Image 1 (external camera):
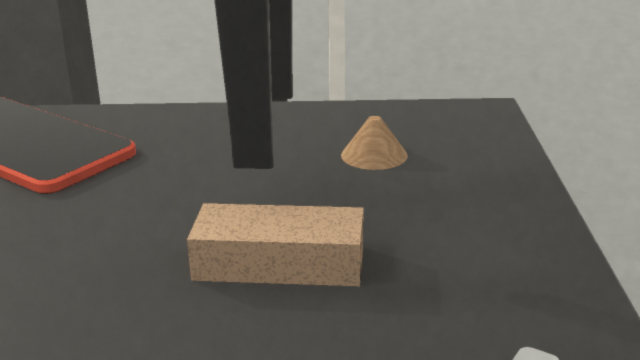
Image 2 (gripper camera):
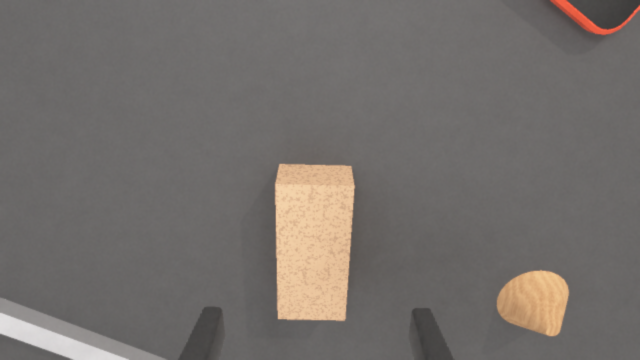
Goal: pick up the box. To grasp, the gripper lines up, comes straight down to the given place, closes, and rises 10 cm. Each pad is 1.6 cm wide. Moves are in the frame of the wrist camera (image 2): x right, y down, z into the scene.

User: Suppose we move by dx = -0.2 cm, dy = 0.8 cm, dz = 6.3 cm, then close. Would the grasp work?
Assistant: Yes
